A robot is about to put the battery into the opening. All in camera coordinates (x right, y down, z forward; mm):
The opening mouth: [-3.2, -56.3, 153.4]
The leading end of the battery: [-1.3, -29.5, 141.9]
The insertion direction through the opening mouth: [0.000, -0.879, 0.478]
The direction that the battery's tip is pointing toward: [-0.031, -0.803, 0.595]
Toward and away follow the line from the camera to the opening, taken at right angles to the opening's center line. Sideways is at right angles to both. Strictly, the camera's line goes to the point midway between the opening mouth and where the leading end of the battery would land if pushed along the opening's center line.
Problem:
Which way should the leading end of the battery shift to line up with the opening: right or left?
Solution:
Left
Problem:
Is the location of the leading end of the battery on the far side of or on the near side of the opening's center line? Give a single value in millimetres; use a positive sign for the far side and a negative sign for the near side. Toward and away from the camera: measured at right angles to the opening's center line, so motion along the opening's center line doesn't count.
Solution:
2.7
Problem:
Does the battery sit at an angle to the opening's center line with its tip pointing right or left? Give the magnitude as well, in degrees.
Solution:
Left, 2°
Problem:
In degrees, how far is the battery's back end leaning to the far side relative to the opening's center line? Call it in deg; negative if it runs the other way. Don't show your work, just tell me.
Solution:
-8
